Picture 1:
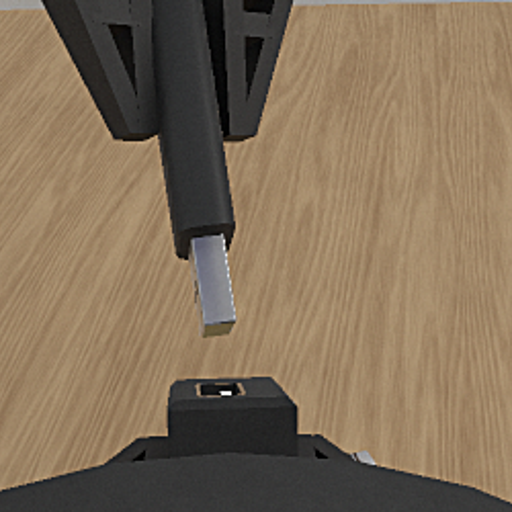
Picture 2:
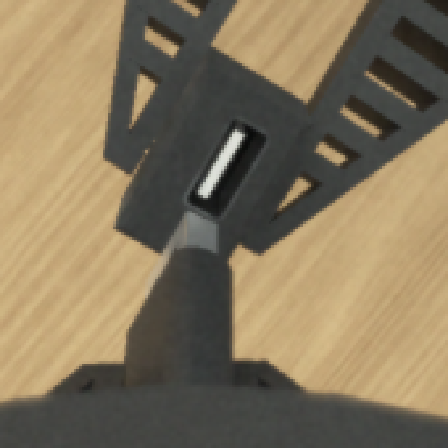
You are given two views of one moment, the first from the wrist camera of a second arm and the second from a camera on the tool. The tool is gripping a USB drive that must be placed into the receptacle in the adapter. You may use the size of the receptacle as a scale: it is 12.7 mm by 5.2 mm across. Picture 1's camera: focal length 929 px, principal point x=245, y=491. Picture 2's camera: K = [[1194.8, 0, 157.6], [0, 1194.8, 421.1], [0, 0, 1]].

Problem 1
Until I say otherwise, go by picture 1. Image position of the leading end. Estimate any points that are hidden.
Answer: x=217, y=330
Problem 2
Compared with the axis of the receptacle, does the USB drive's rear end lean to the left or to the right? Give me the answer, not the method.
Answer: left
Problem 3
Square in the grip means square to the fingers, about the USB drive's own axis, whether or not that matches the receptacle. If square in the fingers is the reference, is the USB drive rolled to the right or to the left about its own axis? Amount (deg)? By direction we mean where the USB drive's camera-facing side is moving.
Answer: left, 27°
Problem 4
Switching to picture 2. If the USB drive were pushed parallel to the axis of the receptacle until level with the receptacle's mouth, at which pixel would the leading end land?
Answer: x=182, y=237
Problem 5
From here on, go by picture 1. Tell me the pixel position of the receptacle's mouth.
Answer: x=219, y=389
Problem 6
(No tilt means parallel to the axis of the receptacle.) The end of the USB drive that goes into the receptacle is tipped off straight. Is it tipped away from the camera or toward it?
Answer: toward
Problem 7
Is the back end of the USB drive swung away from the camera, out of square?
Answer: Yes
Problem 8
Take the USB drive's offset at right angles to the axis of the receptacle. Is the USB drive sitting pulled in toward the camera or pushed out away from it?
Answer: Pushed out away from the camera, 11 mm.
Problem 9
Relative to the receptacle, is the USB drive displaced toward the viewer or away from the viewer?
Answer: Away from the viewer
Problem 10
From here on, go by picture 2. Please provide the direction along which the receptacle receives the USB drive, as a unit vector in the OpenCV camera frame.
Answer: [0.05, -0.43, 0.90]
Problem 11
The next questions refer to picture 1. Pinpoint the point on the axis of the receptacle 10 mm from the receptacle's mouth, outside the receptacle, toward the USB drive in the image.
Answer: x=217, y=312
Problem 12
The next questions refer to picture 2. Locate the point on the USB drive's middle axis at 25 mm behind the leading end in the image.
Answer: x=175, y=366
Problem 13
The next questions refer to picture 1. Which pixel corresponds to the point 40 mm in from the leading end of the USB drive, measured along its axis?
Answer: x=175, y=44
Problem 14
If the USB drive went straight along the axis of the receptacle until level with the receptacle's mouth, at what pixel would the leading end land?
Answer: x=219, y=380
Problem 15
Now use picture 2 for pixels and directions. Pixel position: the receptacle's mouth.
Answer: x=226, y=169
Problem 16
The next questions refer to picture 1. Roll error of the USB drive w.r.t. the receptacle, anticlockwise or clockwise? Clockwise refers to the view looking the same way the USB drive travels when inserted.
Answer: anticlockwise
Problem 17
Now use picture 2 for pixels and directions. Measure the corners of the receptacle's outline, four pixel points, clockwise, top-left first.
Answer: x=234, y=117, x=268, y=137, x=218, y=219, x=185, y=200
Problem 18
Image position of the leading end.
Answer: x=181, y=253
